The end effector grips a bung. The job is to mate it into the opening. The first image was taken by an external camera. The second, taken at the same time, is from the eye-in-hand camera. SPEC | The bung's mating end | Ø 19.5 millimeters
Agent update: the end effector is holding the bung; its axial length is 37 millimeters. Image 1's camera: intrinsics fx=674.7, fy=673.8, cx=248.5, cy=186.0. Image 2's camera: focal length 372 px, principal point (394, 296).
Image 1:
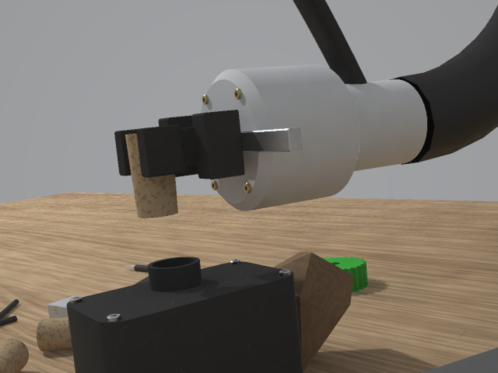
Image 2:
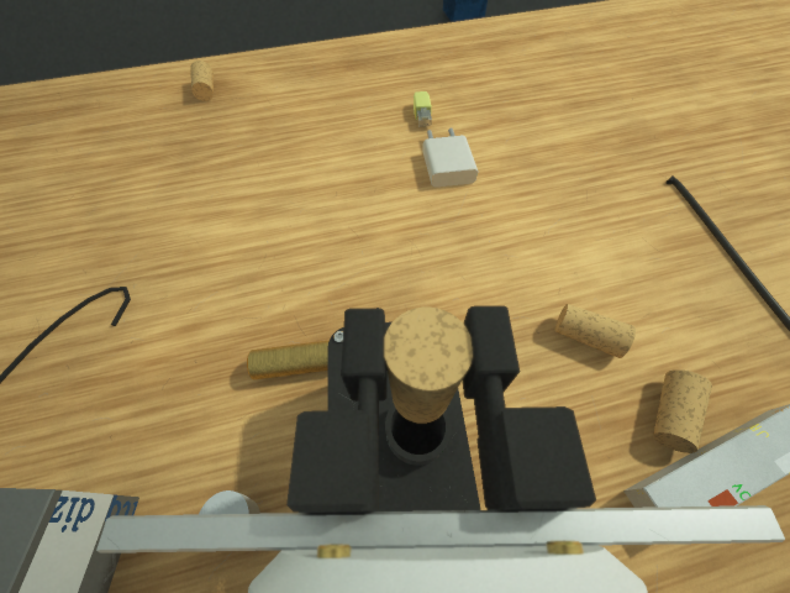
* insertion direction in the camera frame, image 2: [0.01, 0.52, 0.86]
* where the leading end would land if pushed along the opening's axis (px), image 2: (418, 411)
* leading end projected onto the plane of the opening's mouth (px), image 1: (163, 264)
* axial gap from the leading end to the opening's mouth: 23.1 mm
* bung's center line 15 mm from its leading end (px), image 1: (154, 182)
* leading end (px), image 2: (420, 393)
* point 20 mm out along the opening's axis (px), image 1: (168, 219)
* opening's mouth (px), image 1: (173, 262)
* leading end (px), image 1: (158, 214)
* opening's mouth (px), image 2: (418, 425)

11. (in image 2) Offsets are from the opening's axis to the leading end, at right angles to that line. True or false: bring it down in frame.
True

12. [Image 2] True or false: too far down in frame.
False
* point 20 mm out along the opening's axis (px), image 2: (420, 411)
